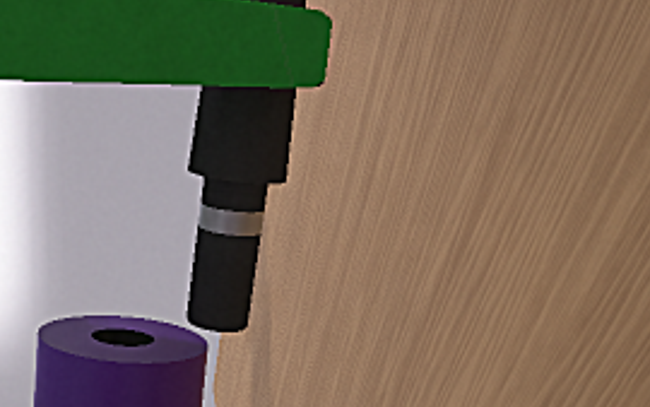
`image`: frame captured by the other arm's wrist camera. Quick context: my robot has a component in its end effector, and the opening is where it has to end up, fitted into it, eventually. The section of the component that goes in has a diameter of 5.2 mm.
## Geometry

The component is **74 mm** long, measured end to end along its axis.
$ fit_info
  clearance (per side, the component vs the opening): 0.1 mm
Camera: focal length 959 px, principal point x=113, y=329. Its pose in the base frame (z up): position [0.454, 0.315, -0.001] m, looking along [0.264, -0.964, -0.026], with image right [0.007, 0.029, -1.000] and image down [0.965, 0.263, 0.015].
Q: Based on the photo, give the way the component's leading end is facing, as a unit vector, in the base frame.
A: [0.99, -0.04, 0.10]
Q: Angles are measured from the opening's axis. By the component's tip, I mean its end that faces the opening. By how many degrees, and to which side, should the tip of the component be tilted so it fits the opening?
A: 1.6° to the right
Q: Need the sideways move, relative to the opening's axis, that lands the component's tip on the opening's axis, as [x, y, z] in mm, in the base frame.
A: [-0.6, -1.0, 7.8]
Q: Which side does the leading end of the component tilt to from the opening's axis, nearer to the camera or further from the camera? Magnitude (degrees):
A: Further, 2.1°
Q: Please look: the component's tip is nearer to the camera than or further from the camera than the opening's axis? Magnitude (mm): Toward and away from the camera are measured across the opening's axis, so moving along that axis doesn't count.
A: Nearer, 0.2 mm
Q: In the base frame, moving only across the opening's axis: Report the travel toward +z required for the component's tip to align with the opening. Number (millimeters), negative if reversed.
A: 7.8
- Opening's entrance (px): x=123, y=337
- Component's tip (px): x=216, y=323
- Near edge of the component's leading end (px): x=217, y=332
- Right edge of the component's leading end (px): x=247, y=326
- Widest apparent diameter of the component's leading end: 61 px
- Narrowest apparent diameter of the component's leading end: 17 px
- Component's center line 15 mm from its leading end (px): x=240, y=146
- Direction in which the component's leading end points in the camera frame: [-0.10, 0.95, 0.30]
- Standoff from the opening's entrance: 2.0 mm
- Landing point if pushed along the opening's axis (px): x=214, y=346
